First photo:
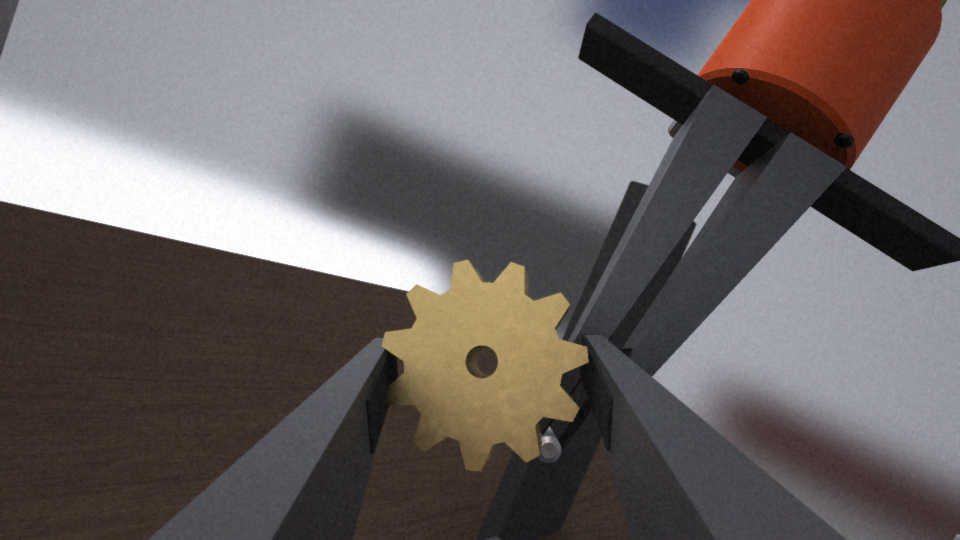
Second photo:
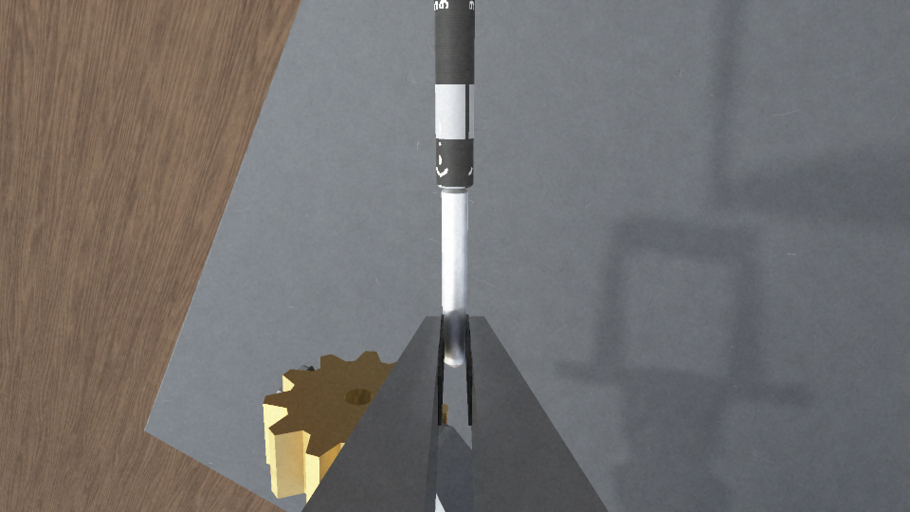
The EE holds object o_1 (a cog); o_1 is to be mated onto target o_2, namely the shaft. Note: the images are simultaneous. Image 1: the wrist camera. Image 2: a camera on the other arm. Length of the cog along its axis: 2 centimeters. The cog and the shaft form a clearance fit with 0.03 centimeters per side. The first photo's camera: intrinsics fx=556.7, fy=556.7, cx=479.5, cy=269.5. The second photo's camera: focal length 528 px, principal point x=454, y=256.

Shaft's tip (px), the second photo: x=455, y=363
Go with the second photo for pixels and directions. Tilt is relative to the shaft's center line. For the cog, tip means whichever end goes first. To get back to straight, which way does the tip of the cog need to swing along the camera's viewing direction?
Away from the camera
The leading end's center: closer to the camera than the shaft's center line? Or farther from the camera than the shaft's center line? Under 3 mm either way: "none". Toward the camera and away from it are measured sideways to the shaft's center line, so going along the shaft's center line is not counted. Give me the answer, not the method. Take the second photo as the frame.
Closer
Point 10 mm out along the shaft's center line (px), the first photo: x=551, y=456
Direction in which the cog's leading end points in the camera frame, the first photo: [0.13, 0.16, 0.98]
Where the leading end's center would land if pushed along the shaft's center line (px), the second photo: x=357, y=382
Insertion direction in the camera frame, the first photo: [0.05, 0.15, 0.99]
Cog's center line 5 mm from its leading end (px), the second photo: x=358, y=411
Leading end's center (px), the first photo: x=491, y=361
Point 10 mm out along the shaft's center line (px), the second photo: x=455, y=392
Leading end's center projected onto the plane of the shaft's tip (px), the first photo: x=491, y=361
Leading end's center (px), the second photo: x=358, y=396
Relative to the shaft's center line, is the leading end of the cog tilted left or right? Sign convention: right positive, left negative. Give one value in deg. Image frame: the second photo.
+4
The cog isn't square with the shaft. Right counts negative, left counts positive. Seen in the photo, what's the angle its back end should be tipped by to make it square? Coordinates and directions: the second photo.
-4°
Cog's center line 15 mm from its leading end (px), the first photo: x=484, y=361
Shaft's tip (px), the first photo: x=548, y=450
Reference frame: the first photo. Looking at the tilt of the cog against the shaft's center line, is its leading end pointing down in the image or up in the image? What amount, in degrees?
1 deg down
